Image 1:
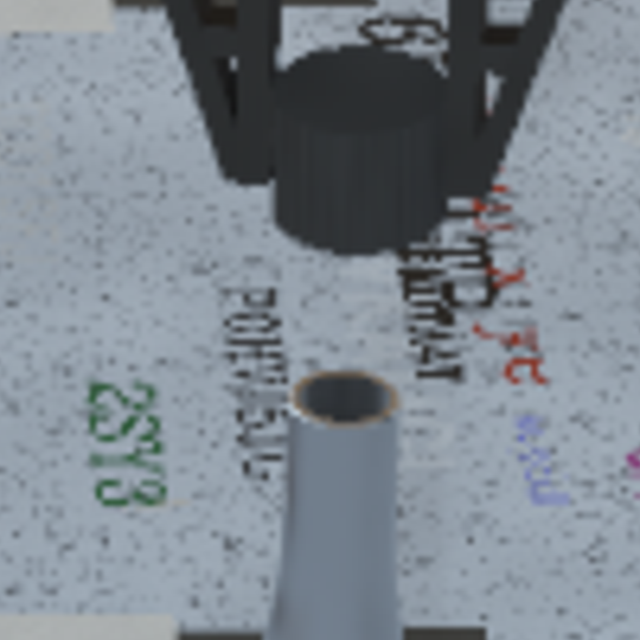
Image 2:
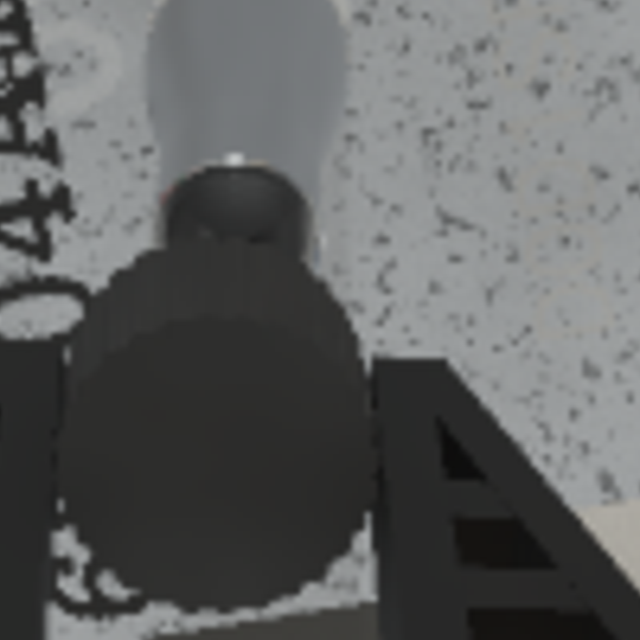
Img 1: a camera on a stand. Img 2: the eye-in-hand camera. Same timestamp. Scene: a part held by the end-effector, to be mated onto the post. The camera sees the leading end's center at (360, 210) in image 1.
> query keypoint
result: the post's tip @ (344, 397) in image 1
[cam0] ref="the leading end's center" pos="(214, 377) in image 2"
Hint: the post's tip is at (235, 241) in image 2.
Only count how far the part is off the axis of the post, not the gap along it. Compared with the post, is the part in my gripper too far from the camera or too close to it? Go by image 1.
It's too far from the camera.
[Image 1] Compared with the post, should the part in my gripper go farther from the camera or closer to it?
It should go closer to the camera.
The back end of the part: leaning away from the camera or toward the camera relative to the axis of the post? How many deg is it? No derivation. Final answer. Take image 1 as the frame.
2 degrees toward
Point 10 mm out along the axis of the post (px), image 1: (348, 308)
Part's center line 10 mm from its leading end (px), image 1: (359, 119)
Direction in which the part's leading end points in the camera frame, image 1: [0.04, 0.79, 0.61]
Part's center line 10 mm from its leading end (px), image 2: (216, 443)
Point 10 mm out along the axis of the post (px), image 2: (231, 297)
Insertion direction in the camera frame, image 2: [0.04, -0.39, 0.92]
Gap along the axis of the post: 21 mm
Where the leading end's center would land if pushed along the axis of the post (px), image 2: (224, 253)
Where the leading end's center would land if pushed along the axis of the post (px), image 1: (352, 394)
